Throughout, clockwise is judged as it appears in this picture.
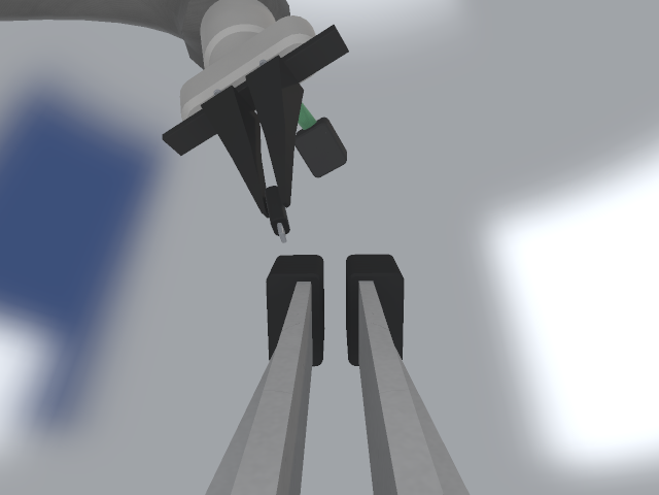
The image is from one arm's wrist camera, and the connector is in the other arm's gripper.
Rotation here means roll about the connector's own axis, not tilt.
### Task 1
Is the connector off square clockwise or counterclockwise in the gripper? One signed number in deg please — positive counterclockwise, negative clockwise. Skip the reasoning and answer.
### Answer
-19
